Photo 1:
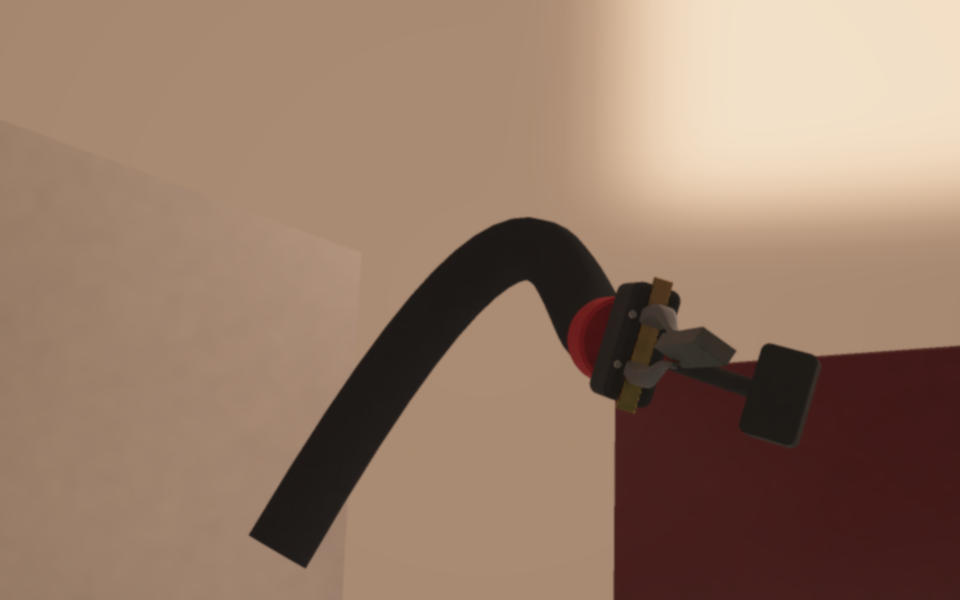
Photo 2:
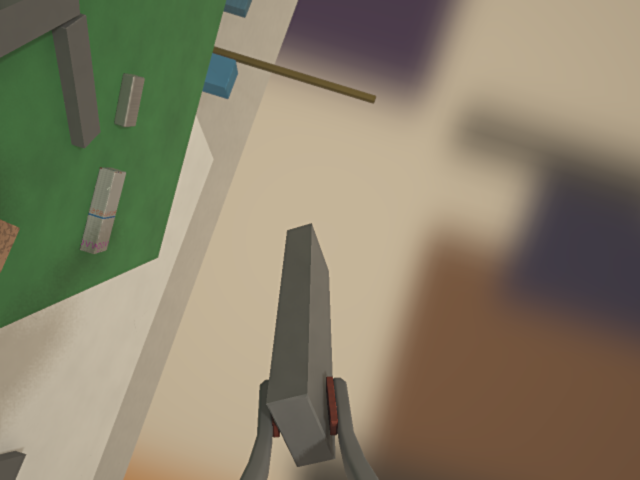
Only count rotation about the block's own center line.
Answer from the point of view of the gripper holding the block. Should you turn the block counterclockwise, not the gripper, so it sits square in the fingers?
no
